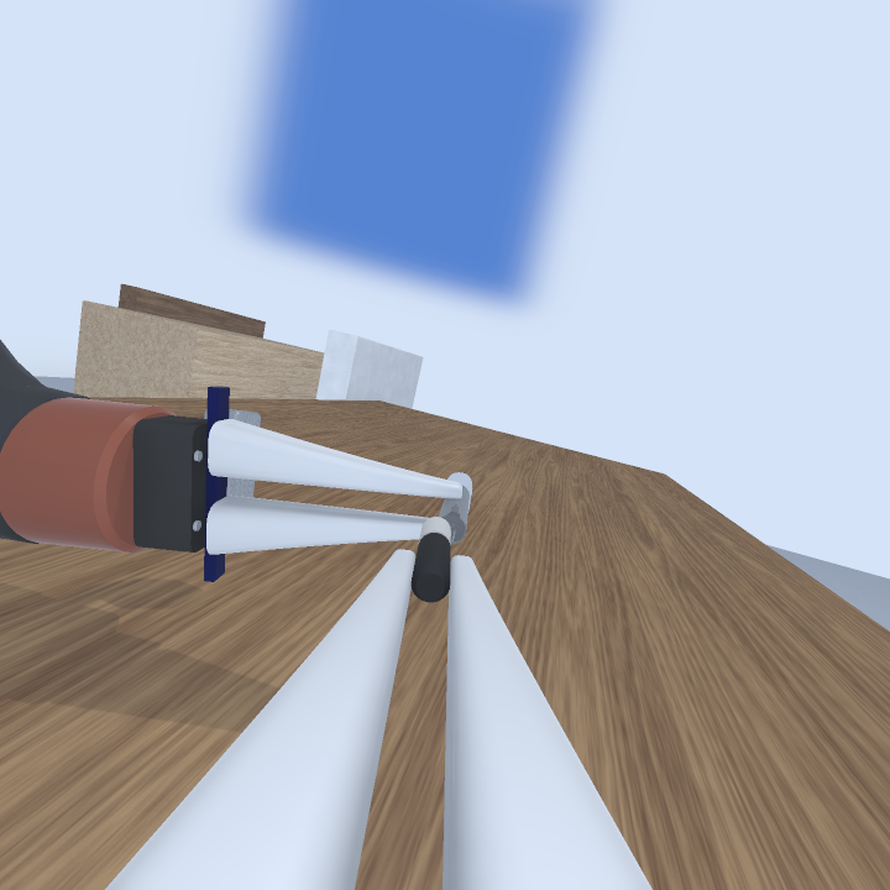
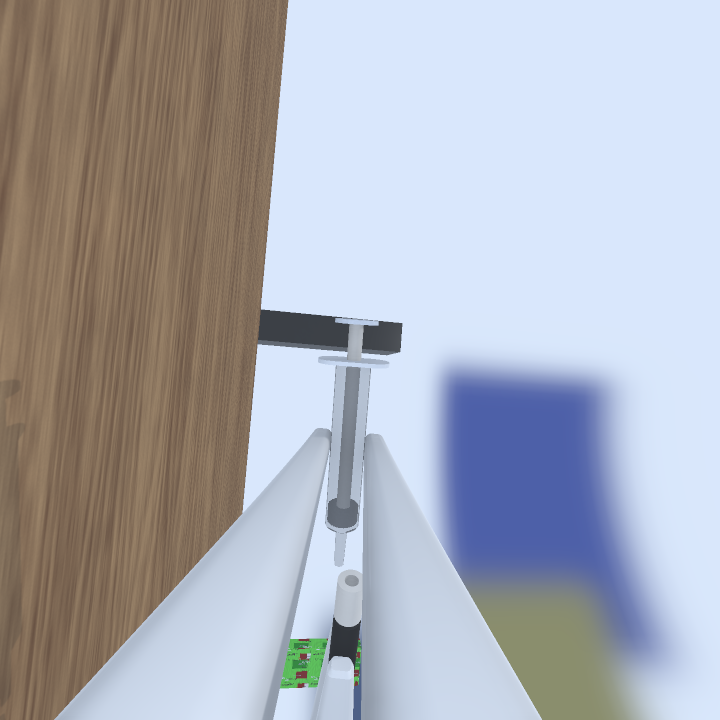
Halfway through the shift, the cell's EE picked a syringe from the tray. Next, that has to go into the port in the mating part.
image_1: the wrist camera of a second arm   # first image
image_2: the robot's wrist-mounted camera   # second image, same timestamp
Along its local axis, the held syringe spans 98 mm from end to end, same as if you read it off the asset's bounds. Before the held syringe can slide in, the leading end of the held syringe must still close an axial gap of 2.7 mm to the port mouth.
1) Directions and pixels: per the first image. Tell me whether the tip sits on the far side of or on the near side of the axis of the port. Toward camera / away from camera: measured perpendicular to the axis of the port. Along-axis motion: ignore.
Far side
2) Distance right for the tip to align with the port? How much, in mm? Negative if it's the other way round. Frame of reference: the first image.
-4.7
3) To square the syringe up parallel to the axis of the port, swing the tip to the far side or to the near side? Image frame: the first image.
Far side
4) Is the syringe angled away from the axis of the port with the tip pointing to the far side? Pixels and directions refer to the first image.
No
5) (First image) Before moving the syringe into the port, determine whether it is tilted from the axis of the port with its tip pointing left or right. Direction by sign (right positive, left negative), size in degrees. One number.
-4
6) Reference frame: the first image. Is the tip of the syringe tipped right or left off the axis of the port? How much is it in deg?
Left, 4°
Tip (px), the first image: (447, 543)
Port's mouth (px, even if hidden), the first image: (436, 530)
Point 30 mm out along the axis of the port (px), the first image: (438, 507)
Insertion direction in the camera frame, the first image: [-0.02, 0.15, -0.99]
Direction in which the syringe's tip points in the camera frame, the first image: [-0.08, 0.11, -0.99]
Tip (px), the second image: (338, 563)
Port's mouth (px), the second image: (351, 580)
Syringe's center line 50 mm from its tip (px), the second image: (347, 445)
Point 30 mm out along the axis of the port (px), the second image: (360, 512)
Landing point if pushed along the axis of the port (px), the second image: (338, 569)
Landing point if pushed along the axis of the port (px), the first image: (447, 546)
